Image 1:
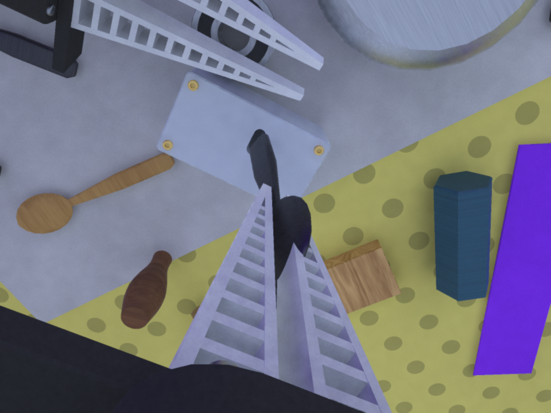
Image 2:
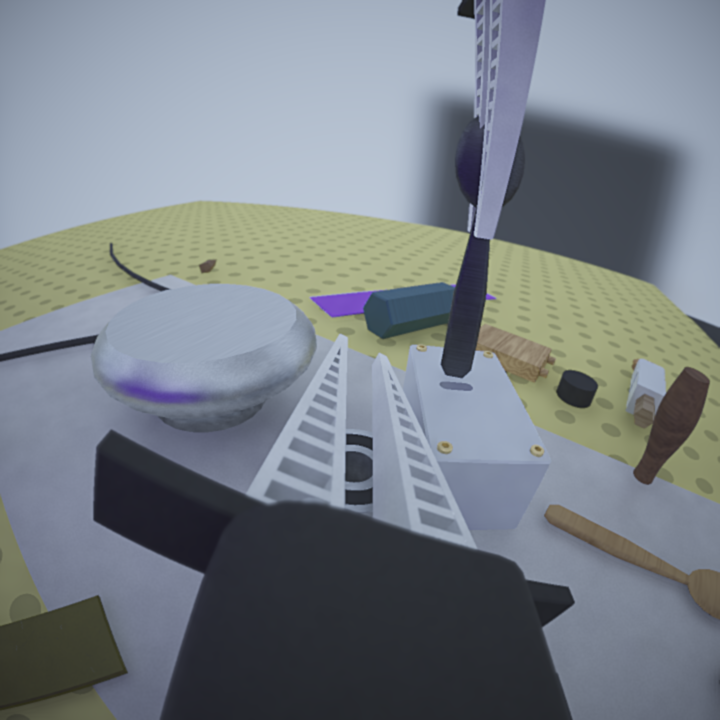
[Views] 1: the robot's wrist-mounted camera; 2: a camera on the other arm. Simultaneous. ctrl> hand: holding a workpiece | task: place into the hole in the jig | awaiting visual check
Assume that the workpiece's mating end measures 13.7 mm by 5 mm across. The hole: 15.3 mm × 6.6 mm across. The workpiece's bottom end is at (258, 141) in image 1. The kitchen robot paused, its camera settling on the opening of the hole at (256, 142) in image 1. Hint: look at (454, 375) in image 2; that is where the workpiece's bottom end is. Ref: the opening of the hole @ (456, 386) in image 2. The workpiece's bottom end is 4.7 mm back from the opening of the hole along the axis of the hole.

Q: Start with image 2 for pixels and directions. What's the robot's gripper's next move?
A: Swing the workpiece's tail end 9° towards the camera, pivoting on its leading end. Turn it 12° counterclockwise, as seen from its tail end. Shift the workpiece 2 mm right. Then guide it straight in.
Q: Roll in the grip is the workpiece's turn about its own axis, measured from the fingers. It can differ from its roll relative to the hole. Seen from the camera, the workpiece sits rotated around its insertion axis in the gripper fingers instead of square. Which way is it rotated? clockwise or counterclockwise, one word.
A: clockwise
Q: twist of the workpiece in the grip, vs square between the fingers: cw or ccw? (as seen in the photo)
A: cw
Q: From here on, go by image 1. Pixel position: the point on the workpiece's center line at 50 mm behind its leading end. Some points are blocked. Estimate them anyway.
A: (268, 183)
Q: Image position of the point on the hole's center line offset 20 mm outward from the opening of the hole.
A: (254, 152)
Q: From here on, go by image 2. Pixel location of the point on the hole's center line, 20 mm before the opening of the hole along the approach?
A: (466, 344)
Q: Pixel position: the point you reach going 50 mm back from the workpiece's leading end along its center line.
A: (476, 259)
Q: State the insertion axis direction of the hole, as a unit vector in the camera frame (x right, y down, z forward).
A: [-0.09, 0.87, 0.48]
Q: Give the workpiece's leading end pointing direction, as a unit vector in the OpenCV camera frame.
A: [-0.12, 0.93, 0.34]
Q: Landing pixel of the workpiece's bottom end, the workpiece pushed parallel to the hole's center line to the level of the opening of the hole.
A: (451, 385)
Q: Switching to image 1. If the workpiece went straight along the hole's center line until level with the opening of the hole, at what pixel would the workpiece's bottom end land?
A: (258, 139)
